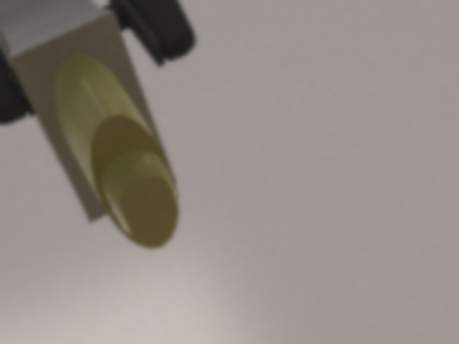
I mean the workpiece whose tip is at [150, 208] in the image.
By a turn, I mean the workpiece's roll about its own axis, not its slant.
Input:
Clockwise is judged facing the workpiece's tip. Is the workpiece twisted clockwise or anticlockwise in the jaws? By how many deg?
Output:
6° anticlockwise
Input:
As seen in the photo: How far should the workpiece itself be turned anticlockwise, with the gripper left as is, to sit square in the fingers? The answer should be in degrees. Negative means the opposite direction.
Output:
-6
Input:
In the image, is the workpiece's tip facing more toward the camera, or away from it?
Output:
toward
